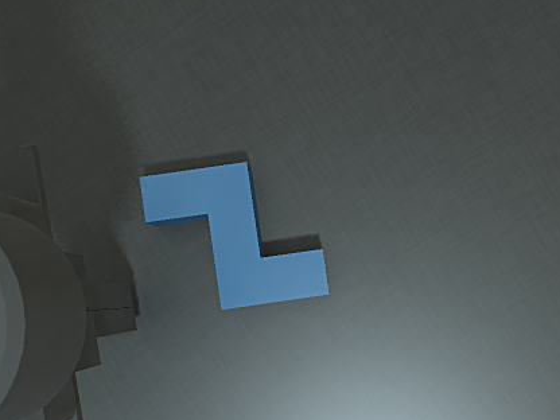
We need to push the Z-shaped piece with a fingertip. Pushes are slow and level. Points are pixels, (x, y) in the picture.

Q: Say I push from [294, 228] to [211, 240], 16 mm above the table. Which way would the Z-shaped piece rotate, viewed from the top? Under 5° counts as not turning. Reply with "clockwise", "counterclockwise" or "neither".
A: neither
